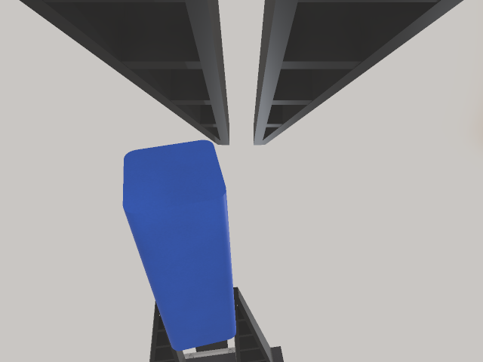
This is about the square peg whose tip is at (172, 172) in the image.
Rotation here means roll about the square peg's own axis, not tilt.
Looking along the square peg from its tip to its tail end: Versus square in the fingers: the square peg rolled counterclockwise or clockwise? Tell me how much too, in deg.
counterclockwise, 6 degrees
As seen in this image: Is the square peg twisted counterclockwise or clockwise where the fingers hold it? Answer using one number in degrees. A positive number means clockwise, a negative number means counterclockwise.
-6
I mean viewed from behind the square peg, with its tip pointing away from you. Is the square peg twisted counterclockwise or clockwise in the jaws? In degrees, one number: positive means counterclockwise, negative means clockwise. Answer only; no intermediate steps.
-6
